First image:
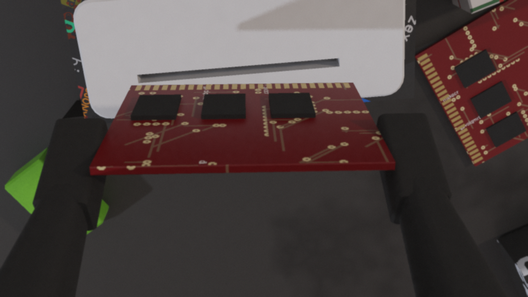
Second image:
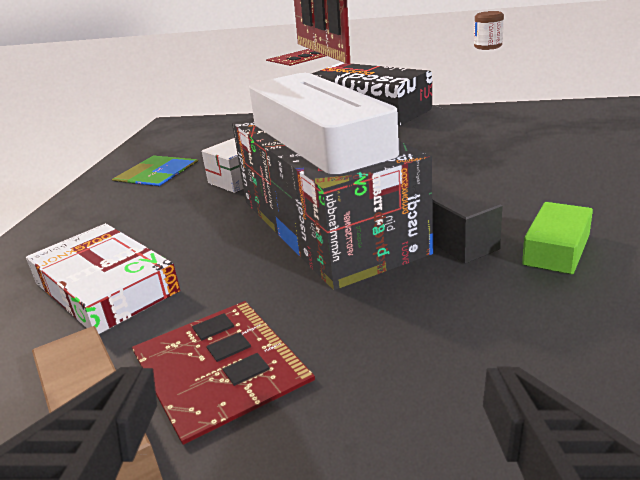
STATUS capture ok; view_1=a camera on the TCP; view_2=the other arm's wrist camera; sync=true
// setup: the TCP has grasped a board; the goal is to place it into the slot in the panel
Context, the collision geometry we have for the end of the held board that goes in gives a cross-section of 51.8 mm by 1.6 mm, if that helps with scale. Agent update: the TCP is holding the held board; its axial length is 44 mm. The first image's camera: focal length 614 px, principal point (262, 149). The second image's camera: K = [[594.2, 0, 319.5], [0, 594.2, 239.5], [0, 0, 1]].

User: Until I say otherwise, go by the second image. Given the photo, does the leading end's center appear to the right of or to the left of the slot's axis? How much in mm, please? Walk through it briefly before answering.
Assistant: Leading end at (321, 53), slot at (328, 93)
Gap along the axis ≈ 16.2 mm
Pushed straight in, it lands at (325, 92)
Its miss has a component of 2.4 px to the left
Scale that way ≈ 2.4 px/mm
Offset = 2.4 / 2.4 = 1.0 mm
=> left, 1.0 mm
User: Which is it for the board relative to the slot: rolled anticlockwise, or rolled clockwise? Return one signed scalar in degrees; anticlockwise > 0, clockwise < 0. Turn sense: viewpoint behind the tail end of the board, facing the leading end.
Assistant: -4
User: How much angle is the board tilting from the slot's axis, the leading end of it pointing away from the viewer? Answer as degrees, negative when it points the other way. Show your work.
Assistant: If it were straight, the board would be seen about 79° from end-on
It's seen about 79° from end-on
Its tail end leans 79 - 79 = 0°
=> 0
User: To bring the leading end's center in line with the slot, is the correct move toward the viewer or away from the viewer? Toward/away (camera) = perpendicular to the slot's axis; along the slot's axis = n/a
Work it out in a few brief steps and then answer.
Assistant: The second image: leading end at (321, 53), slot at (328, 93)
The first image: leading end at (242, 86), slot at (238, 70)
Let g be the gap along the axis, d the offset away from the second image's camera, and s the offset to the right in the second image
s ≈ -1.0 mm
In the second image it looks 15.9 mm out along the axis: 0.97 g + 0.26 d = 15.9
In the first image it looks 1.1 mm across the axis (right is positive): 0.94 d - 0.33 s = 1.1
Solving: g = 16.2 mm, d = 0.8 mm
=> toward
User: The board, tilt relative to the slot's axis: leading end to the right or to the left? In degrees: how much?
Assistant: left, 1°
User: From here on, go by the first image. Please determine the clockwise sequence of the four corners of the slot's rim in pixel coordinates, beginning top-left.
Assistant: (136, 74), (339, 58), (339, 66), (138, 83)
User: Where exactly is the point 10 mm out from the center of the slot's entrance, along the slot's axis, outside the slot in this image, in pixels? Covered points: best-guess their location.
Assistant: (238, 81)
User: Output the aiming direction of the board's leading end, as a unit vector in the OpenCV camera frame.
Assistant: [-0.03, -0.41, 0.91]
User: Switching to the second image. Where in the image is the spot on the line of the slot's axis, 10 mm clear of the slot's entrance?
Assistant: (325, 69)
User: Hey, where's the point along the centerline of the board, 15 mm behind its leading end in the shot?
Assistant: (318, 14)
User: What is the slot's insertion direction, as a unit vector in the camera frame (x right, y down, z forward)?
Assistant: [0.10, 0.87, 0.48]
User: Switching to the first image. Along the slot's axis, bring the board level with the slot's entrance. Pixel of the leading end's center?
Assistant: (242, 68)
